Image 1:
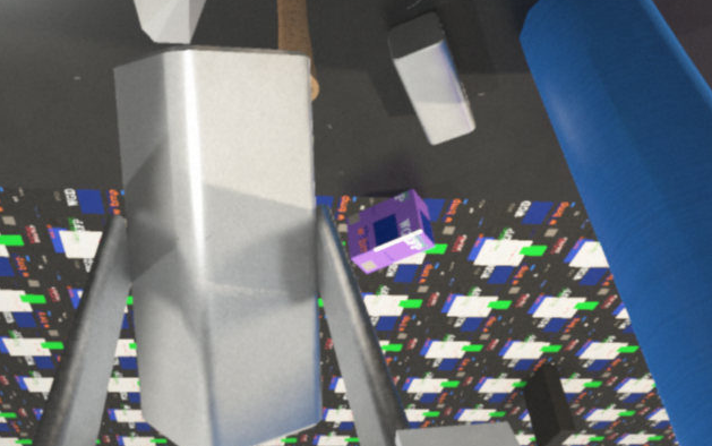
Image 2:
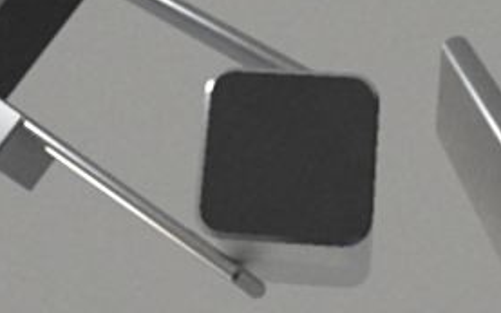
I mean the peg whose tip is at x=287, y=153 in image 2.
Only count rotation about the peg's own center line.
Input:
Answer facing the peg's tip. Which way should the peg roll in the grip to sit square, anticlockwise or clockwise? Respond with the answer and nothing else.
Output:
clockwise
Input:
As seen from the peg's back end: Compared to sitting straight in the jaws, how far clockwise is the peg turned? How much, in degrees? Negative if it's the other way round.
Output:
31
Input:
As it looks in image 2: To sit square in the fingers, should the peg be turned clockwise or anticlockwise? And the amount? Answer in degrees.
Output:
clockwise, 31°
